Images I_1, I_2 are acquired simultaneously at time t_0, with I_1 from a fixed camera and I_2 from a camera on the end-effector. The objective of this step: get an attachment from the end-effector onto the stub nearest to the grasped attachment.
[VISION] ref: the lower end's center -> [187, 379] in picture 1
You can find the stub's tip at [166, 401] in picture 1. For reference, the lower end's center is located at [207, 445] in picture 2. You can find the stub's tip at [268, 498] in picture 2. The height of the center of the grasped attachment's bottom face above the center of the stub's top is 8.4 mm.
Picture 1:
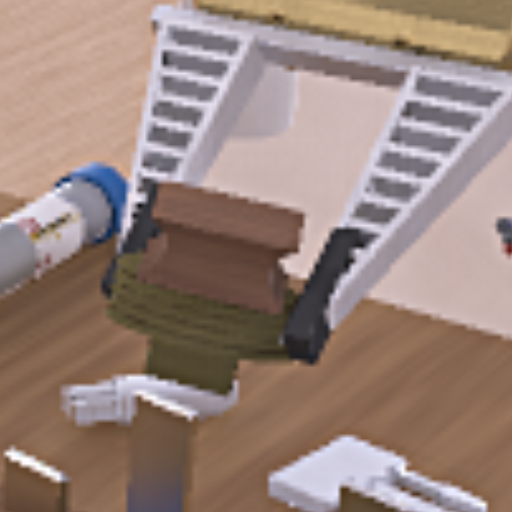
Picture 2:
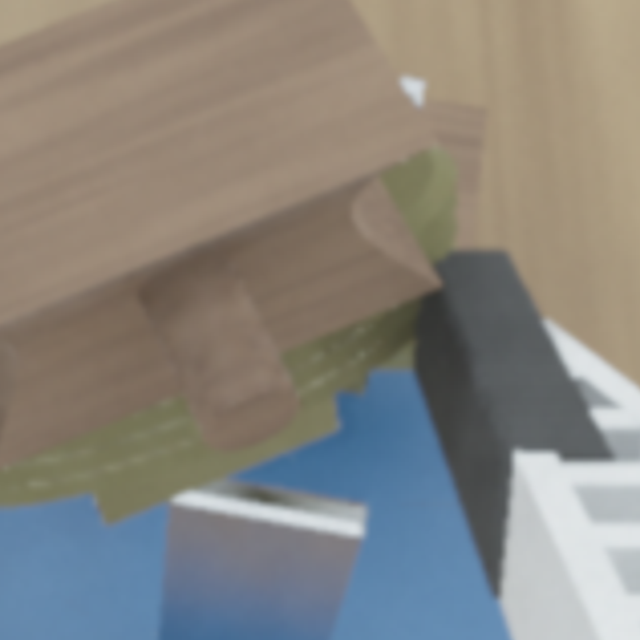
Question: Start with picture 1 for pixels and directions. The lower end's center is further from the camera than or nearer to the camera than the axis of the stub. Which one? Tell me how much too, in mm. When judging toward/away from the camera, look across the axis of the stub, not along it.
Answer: Nearer, 3.8 mm
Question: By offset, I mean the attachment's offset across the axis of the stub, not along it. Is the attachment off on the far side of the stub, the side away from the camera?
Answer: No
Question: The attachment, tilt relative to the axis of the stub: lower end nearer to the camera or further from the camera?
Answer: Further
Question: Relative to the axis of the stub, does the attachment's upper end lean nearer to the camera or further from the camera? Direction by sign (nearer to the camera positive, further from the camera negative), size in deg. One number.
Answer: +5
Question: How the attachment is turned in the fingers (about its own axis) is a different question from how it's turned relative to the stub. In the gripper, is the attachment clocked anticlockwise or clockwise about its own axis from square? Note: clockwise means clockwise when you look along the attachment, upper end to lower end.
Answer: Anticlockwise
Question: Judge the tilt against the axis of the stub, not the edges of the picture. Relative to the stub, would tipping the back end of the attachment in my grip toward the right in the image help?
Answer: No
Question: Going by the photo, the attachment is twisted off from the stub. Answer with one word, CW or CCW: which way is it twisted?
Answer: CCW
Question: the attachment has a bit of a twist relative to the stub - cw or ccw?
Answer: ccw
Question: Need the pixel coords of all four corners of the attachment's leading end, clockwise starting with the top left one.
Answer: [146, 361], [232, 383], [229, 398], [142, 375]
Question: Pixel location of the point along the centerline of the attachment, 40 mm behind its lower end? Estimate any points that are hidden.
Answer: [222, 241]
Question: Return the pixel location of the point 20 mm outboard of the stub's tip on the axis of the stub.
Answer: [172, 329]
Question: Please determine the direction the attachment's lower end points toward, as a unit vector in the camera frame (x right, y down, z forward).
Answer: [-0.12, 0.86, 0.49]
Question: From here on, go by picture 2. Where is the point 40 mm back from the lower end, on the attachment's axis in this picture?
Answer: [142, 188]
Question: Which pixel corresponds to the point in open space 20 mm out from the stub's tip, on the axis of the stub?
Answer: [287, 400]
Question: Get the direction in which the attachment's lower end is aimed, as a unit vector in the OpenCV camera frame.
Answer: [0.16, 0.54, 0.82]
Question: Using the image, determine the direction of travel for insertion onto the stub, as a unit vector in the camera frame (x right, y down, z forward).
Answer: [0.00, 0.53, 0.85]
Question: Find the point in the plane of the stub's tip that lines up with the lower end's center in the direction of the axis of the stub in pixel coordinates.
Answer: [203, 484]
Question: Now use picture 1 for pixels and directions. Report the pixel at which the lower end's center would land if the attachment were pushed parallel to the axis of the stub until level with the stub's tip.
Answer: [185, 409]
